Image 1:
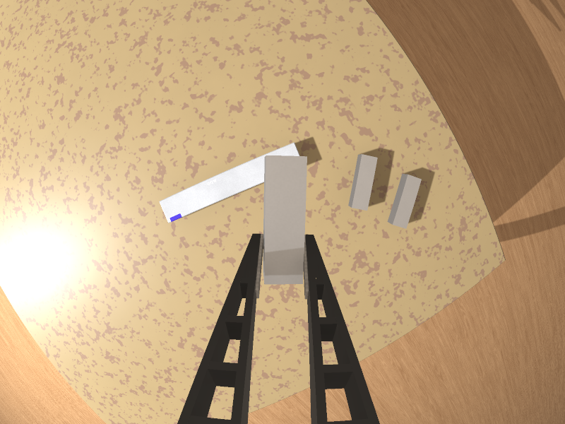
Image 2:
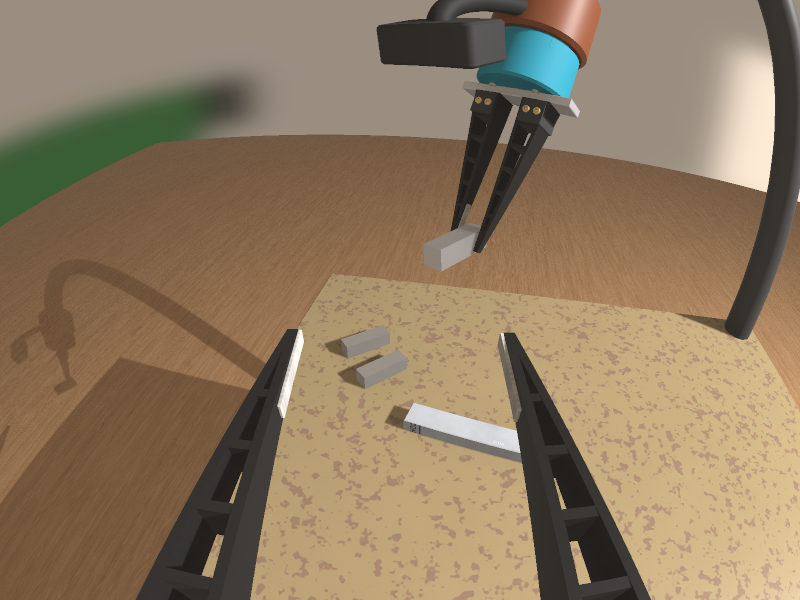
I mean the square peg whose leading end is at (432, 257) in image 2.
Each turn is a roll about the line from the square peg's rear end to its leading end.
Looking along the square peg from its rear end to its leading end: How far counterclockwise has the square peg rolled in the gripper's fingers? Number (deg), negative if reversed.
-5.8
